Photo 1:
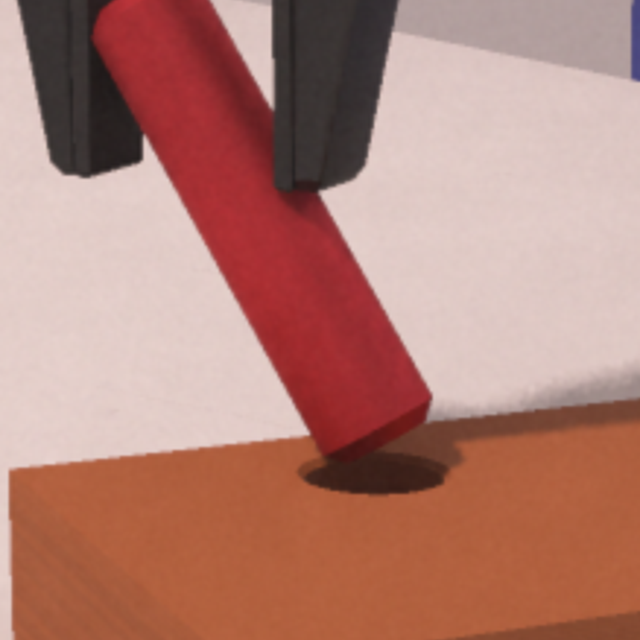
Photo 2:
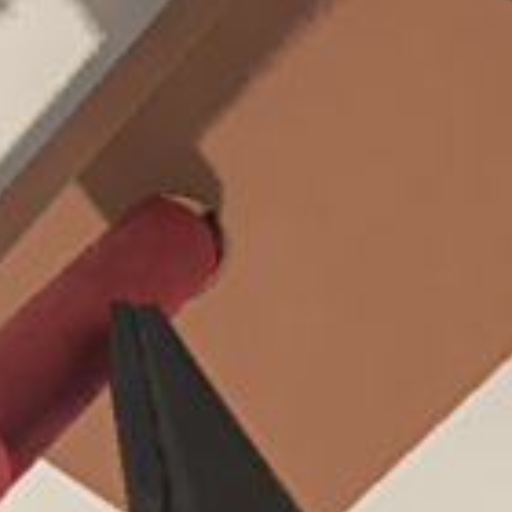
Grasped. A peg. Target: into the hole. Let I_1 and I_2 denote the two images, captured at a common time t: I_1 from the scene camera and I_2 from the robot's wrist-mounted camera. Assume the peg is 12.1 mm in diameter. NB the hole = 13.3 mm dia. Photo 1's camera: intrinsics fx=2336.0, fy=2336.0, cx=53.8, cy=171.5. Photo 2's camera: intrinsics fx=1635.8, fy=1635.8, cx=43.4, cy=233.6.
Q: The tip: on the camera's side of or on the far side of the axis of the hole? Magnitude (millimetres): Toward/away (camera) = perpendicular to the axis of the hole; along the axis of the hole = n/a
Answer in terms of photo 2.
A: 2.4 mm to the camera's side
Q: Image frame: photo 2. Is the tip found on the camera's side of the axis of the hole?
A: yes
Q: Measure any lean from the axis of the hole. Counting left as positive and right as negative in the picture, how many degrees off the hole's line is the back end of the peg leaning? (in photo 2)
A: 31°
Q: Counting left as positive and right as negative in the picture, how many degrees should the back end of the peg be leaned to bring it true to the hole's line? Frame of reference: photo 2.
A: -31°
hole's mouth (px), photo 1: [374, 472]
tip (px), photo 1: [386, 442]
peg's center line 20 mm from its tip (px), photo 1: [285, 260]
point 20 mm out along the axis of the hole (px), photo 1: [373, 267]
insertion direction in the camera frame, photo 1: [0.02, 0.99, 0.15]
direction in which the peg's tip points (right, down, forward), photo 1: [0.48, 0.87, -0.13]
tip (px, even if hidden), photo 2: [174, 239]
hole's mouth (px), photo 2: [170, 249]
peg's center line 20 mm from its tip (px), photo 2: [94, 317]
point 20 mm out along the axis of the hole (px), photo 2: [191, 333]
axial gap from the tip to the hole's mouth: 2.4 mm
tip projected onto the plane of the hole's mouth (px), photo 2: [171, 230]
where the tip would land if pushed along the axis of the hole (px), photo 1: [386, 466]
